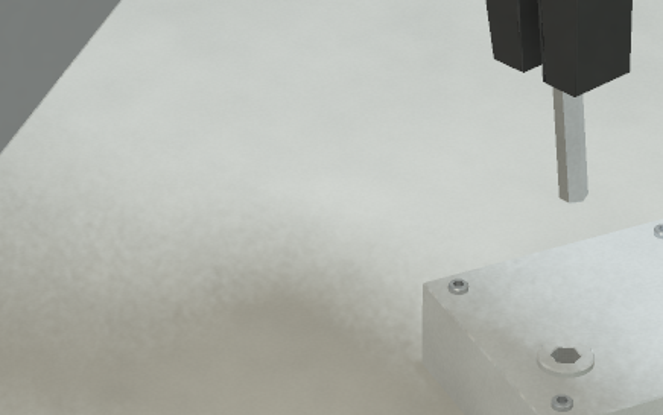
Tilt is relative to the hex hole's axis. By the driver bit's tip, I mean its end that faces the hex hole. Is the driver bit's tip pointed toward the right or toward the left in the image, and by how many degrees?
Toward the right, 5.1°
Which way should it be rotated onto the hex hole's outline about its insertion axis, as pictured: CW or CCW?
CW
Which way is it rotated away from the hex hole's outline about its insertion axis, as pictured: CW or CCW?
CCW
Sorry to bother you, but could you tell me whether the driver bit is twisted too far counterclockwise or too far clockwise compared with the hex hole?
Counterclockwise
